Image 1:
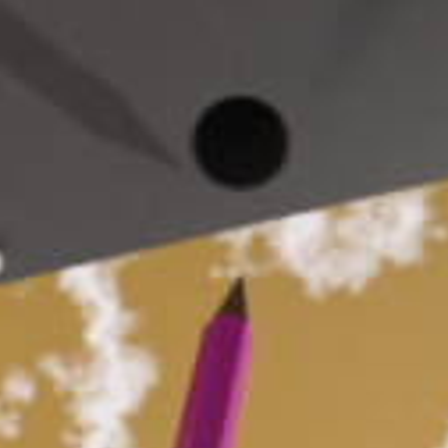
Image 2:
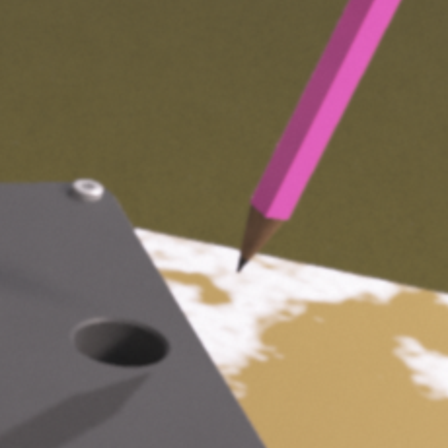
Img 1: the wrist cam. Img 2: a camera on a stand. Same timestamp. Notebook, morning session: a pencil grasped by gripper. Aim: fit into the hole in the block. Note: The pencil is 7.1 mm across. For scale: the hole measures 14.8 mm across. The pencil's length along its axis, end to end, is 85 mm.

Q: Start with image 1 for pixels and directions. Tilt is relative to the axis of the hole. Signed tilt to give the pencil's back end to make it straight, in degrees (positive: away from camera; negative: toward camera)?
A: -10°
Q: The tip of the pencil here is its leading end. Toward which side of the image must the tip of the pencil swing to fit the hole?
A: Left
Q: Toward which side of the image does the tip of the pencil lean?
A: Right
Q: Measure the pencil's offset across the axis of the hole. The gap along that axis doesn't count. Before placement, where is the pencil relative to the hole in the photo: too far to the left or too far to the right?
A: It's too far to the left.
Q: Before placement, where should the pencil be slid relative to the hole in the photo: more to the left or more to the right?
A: It should be slid more to the right.
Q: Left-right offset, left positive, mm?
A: 2.8 mm
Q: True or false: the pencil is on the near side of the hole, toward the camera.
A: False
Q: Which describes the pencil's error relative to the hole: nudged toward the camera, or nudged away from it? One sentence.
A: It's nudged away from the camera.
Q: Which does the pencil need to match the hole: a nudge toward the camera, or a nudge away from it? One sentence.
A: It needs a nudge toward the camera.
